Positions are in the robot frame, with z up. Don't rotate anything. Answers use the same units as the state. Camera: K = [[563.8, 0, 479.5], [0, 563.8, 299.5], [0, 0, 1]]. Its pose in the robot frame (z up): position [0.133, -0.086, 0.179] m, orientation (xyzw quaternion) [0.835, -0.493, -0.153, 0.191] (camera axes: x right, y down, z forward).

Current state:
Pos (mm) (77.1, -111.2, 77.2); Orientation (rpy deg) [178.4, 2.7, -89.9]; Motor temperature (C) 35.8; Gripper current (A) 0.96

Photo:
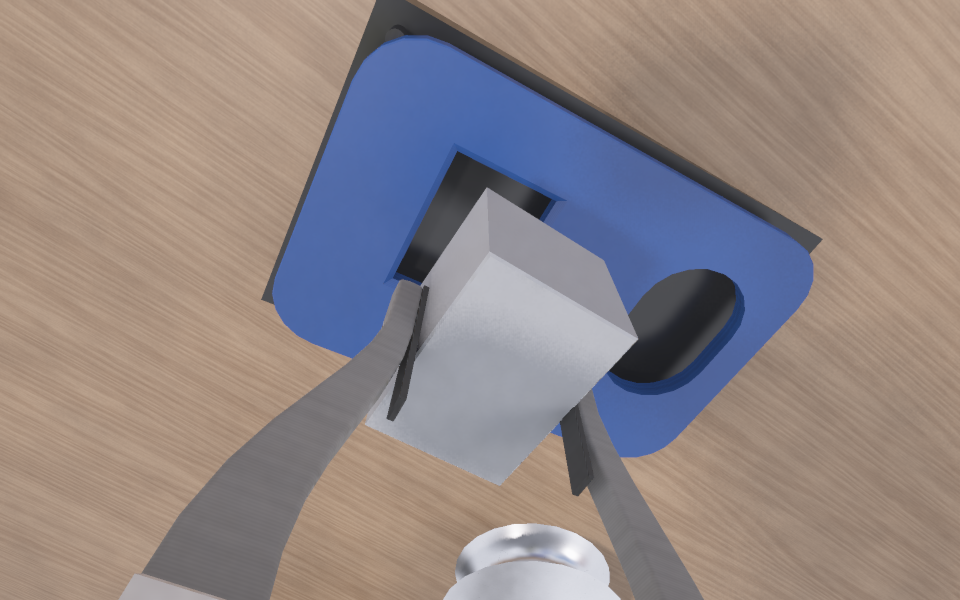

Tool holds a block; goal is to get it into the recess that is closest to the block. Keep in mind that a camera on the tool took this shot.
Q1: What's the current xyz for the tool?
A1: (77.1, -111.2, 77.2)
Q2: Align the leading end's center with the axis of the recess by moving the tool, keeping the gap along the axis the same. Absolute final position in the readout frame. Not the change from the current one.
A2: (71.5, -110.2, 77.3)
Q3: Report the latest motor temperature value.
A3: 35.8 C
